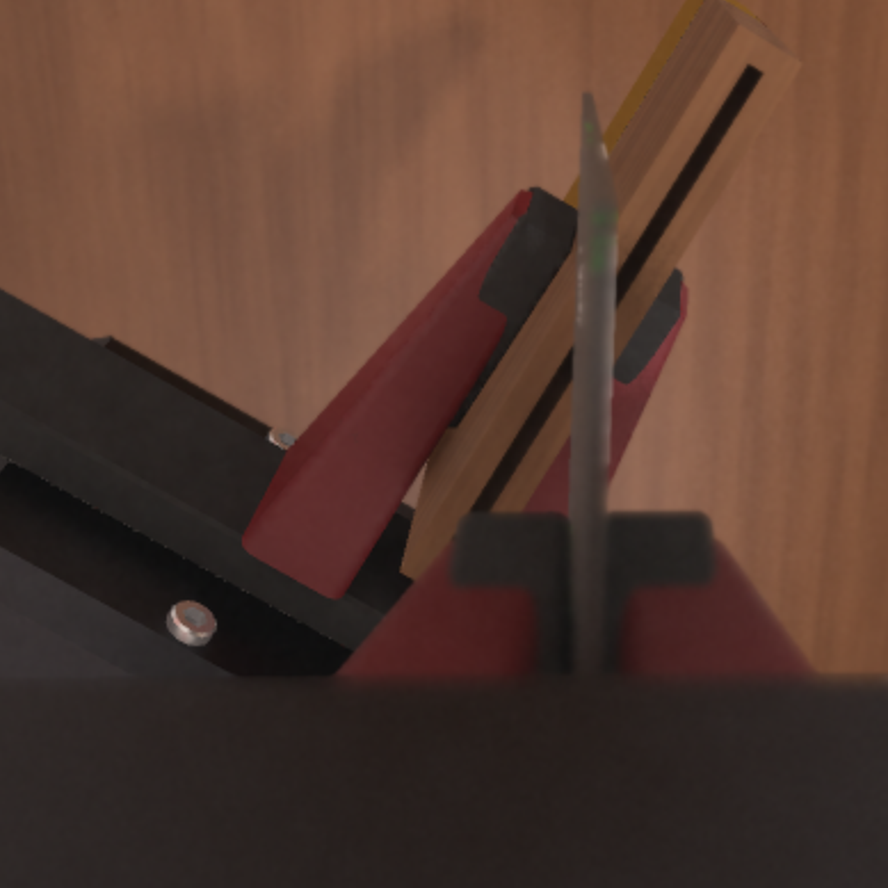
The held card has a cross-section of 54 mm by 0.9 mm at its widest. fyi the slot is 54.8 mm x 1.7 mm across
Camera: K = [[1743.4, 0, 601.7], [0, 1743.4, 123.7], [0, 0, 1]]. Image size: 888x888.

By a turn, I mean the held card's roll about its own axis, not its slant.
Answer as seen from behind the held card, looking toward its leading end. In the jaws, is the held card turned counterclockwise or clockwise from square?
Clockwise
